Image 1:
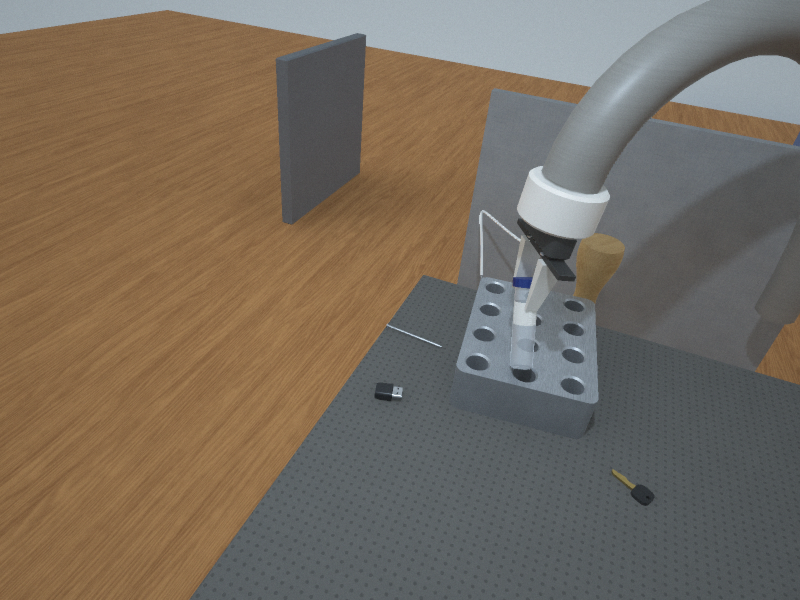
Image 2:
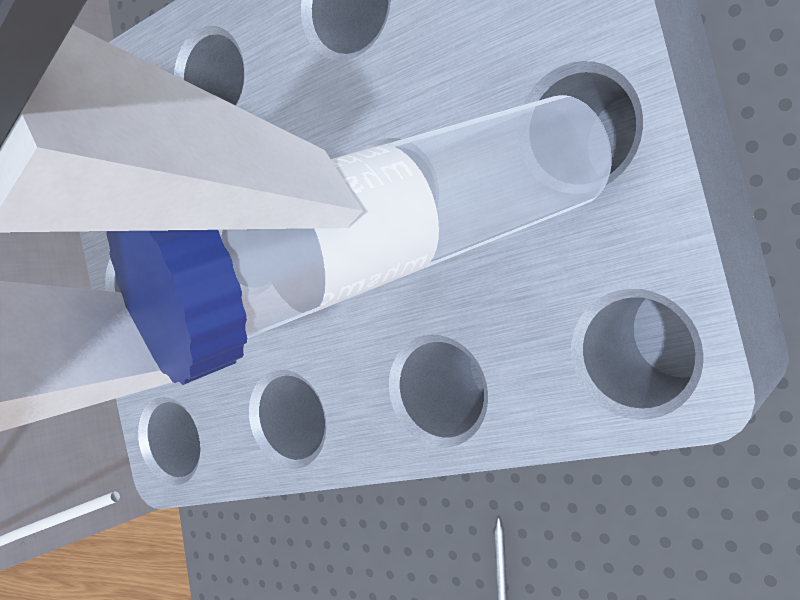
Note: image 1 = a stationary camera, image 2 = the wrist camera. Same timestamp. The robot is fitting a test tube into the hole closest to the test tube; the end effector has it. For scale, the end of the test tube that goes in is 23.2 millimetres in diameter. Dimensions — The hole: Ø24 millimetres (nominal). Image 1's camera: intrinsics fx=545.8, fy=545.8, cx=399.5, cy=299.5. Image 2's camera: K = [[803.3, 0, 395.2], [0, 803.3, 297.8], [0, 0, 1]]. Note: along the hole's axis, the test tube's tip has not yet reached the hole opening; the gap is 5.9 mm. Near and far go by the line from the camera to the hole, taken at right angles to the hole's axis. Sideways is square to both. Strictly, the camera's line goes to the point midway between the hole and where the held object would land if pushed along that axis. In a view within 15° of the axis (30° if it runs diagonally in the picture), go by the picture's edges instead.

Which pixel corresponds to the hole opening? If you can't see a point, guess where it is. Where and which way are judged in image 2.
(577, 128)

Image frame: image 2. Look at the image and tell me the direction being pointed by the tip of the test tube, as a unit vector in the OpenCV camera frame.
[0.79, -0.33, 0.52]

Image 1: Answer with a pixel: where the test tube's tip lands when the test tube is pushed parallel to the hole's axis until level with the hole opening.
(519, 371)

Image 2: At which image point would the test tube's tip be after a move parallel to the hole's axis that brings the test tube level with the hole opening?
(579, 152)

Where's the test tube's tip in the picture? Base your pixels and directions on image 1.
(521, 367)

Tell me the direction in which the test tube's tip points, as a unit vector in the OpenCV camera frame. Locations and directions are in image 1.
[-0.04, 0.99, 0.15]

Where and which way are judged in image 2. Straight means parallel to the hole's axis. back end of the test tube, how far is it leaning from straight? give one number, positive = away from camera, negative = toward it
+18°

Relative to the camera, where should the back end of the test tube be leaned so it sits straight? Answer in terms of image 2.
Toward the camera

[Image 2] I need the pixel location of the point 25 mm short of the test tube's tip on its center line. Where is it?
(482, 180)

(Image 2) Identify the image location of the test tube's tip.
(569, 150)

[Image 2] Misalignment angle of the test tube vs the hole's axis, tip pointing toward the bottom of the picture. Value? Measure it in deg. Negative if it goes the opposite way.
-21

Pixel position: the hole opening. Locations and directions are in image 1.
(524, 373)

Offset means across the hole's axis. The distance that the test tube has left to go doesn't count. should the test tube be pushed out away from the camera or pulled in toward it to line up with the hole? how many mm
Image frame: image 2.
pushed out away from the camera, 2 mm

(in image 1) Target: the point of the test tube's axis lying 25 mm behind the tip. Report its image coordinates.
(522, 343)
